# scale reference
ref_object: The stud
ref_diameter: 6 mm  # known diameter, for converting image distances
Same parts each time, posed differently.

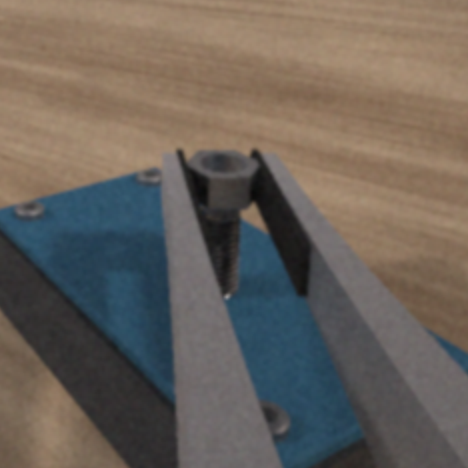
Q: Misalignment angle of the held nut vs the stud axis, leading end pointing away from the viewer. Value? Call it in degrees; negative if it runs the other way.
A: 0.0

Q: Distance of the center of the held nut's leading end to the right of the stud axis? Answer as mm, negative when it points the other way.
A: 0.0

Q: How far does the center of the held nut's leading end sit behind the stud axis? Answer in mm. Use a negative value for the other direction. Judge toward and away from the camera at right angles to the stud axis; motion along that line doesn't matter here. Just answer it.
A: 0.0

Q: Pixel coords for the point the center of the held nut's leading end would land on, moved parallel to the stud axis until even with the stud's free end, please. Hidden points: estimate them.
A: [221, 209]

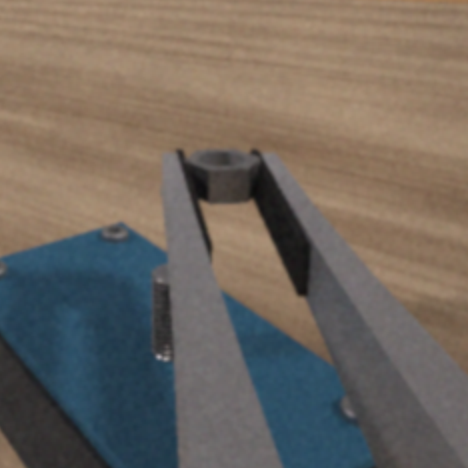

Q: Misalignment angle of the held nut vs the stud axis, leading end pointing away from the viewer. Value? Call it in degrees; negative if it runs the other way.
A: -3.4

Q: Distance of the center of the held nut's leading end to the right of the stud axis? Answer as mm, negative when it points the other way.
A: 7.3

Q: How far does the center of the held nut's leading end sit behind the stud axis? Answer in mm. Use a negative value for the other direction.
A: 1.5

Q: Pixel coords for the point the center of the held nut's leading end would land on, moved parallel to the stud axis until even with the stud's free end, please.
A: [220, 271]
